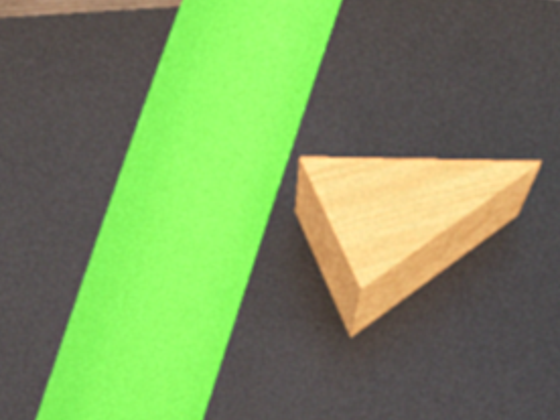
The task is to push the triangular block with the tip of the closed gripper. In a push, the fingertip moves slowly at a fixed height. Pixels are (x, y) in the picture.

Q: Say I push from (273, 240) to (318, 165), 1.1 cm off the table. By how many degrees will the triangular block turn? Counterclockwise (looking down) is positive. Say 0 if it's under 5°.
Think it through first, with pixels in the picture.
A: In the picture, it goes mostly up.
The center of mass is at (395, 226). Projected to the push's height, it's at (393, 237).
The push's line passes left of the center of mass.
Pushing up, left of the center of mass, turns it clockwise.
Answer: -24
